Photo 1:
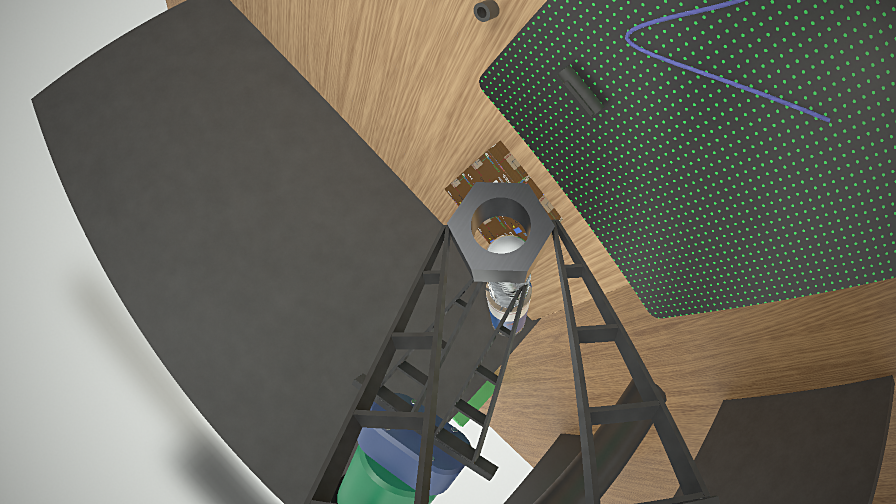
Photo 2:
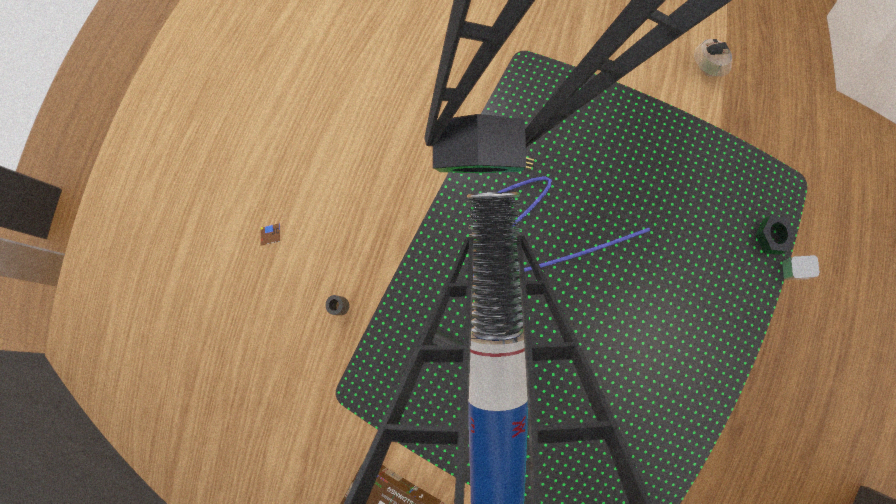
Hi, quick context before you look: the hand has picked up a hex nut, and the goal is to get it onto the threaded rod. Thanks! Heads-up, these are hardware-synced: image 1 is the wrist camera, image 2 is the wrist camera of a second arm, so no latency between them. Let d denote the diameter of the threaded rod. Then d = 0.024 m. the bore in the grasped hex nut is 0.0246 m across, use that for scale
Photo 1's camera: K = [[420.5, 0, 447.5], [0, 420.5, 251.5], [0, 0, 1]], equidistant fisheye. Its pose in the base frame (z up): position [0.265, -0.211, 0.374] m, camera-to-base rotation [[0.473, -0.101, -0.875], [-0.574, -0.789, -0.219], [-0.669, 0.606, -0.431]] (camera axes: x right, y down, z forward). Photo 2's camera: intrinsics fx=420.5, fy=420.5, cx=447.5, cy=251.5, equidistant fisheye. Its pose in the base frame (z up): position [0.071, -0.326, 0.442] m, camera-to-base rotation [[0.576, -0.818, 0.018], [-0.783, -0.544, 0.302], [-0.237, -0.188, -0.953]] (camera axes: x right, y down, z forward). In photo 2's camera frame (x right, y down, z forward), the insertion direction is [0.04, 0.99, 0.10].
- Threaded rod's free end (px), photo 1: (509, 257)
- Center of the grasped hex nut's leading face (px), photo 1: (500, 241)
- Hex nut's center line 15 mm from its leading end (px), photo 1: (500, 229)
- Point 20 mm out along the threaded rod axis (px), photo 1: (509, 242)
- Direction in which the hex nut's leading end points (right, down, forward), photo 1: [0.12, 0.31, 0.95]
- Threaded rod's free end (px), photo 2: (493, 193)
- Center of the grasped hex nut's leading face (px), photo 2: (480, 169)
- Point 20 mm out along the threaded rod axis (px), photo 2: (491, 147)
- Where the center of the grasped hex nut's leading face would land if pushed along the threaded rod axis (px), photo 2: (481, 193)
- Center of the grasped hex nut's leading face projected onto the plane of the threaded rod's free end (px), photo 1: (501, 249)
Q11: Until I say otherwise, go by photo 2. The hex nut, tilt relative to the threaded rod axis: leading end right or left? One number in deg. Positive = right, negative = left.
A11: -2
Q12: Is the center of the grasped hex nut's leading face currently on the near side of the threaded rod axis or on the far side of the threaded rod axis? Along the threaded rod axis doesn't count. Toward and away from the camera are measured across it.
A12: Far side
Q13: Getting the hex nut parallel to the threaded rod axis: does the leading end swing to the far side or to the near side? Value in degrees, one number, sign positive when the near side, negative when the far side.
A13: 1
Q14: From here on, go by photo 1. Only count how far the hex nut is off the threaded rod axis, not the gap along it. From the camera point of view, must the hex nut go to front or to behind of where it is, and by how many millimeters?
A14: To front, 4.2 mm
